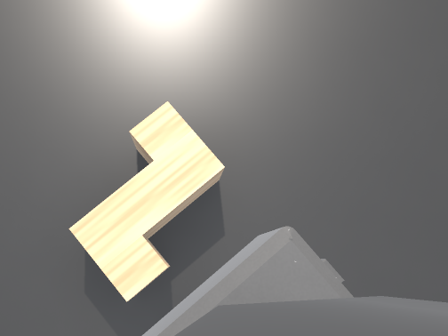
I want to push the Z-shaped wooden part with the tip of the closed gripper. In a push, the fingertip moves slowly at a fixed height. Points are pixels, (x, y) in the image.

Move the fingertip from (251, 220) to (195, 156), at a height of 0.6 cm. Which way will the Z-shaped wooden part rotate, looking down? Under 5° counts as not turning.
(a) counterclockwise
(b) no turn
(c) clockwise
a
